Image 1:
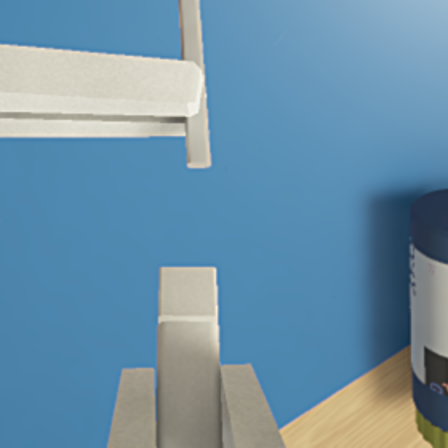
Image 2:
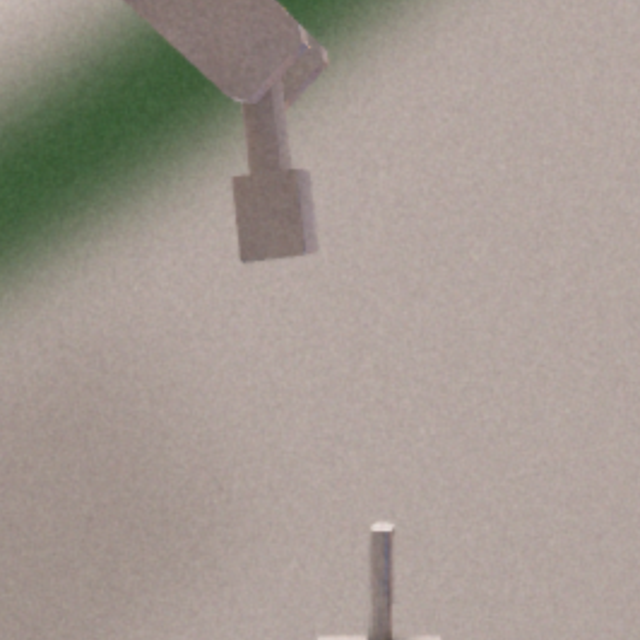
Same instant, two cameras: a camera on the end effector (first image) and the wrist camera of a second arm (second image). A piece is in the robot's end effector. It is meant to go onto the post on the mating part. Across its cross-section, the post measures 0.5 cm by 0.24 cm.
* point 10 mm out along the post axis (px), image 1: [201, 208]
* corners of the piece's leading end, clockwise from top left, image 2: [239, 263], [257, 259], [320, 251], [305, 255]
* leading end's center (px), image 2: [280, 257]
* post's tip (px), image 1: [198, 164]
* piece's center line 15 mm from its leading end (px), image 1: [188, 358]
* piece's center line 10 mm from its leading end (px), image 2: [270, 168]

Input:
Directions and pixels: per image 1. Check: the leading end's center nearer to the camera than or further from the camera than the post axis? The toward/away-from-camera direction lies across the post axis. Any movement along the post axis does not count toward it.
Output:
nearer
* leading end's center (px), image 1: [187, 277]
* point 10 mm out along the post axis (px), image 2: [384, 432]
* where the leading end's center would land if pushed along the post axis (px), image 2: [272, 528]
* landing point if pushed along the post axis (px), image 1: [180, 137]

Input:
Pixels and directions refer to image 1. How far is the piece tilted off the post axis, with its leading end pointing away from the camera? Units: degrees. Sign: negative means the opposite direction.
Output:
8

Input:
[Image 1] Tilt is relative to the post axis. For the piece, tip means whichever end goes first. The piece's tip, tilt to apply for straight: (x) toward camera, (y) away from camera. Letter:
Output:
x
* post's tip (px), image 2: [382, 527]

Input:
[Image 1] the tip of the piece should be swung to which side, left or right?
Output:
left

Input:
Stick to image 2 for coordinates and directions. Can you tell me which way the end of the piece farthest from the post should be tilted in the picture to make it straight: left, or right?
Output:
Right

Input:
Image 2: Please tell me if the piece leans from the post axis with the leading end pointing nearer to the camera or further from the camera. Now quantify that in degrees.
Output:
1 degree further
